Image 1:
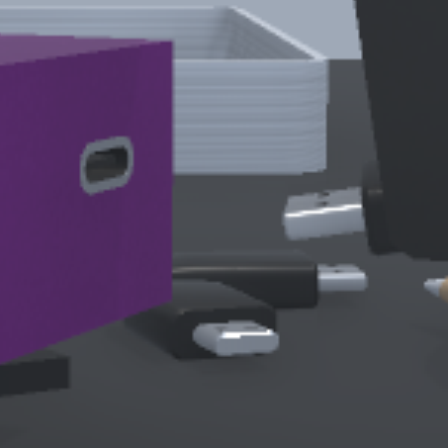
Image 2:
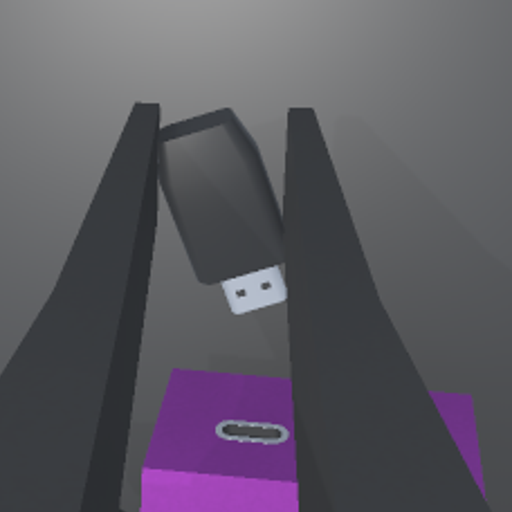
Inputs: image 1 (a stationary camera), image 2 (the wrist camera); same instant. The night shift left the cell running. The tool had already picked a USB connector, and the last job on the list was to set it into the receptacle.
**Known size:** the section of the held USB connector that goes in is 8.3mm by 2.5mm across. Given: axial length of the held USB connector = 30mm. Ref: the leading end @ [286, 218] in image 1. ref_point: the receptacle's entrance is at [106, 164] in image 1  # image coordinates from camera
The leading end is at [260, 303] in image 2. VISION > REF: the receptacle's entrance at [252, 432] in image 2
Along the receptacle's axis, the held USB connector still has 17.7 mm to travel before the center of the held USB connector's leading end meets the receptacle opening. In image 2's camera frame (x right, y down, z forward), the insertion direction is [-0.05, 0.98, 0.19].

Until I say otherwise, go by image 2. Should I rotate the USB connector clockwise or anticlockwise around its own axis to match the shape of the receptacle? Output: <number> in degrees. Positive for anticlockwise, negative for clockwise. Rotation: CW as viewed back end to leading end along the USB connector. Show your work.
Across its leading end, its midline runs from [232, 311] to [288, 295]
Matched to the receptacle, that would run from [232, 309] to [288, 297]
So it's rolled about 6° anticlockwise
Answer: -6
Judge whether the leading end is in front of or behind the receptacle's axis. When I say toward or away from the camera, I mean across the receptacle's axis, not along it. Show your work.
Image 2: leading end at [260, 303], receptacle at [252, 432]
Image 1: leading end at [286, 218], receptacle at [106, 164]
Let g be the gap along the axis, d the offset away from image 2's camera, and s the offset to the right in image 2
s ≈ 0.3 mm
In image 2 it looks 16.8 mm out along the axis: 0.84 g + 0.55 d = 16.8
In image 1 it looks 3.7 mm across the axis (down is positive): 0.98 d + 0.21 s = 3.7
Solving: g = 17.6 mm, d = 3.7 mm
Answer: Behind
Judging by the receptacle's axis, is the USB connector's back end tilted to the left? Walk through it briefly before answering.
Leading end at [260, 303]
20 mm back along its center line: [216, 184]
If it were straight, that would be at [267, 170]
The difference has a component of 49.8 px to the left
At about 7.28 px/mm, that's 49.8 / 7.28 = 6.8 mm
Its back end leans asin(6.8 / 20) = 20° that way, so its leading end points to the right
Answer: Yes
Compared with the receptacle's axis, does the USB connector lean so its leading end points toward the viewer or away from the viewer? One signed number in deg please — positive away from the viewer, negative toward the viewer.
8
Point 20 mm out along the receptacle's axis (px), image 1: [311, 177]
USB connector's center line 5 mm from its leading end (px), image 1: [343, 211]
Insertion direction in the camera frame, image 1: [-0.91, -0.03, 0.42]
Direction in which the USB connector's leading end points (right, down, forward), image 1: [-0.99, 0.14, 0.09]
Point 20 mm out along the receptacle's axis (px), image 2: [258, 301]
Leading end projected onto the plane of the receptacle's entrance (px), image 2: [254, 416]
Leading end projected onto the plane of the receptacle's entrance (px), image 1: [106, 205]
